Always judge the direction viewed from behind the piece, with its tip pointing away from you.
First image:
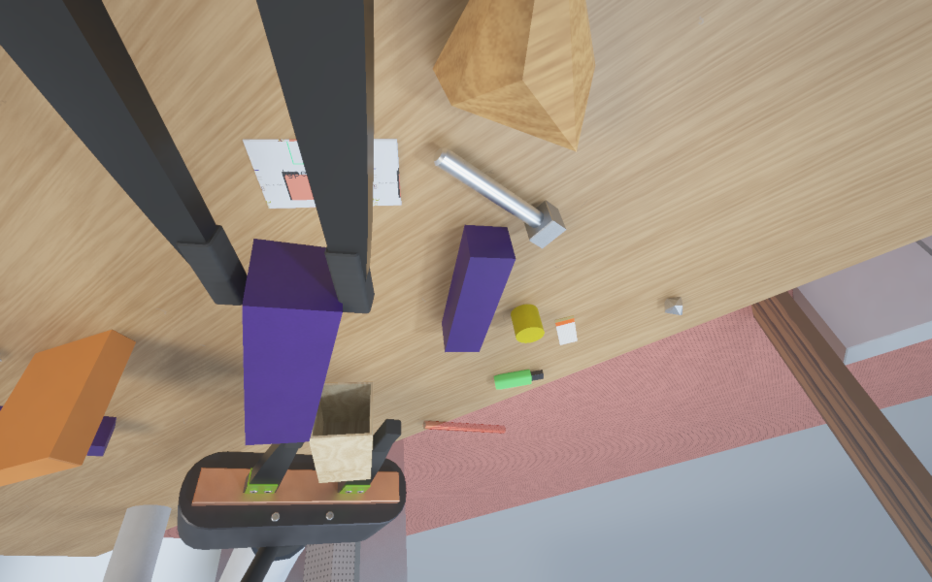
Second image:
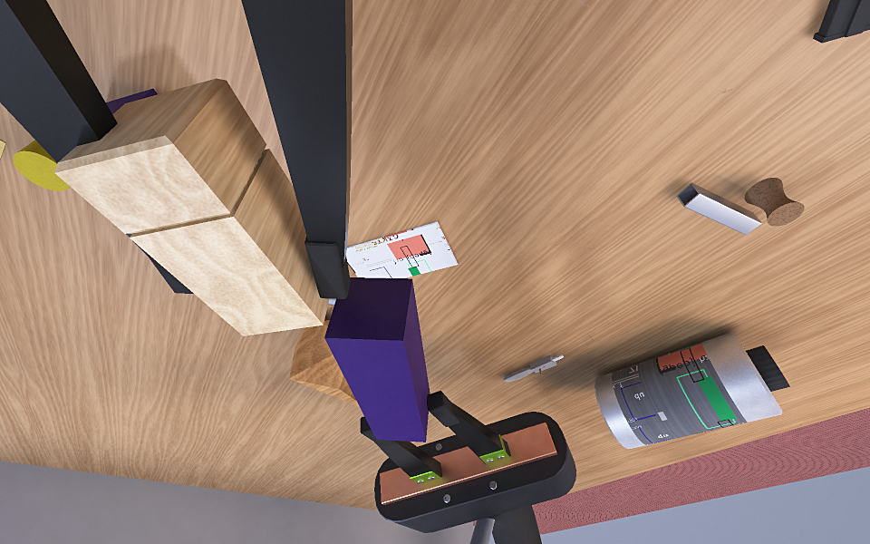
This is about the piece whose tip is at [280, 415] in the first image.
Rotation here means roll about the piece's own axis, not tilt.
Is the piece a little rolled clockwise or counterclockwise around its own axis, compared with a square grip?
counterclockwise
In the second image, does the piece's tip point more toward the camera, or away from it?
toward
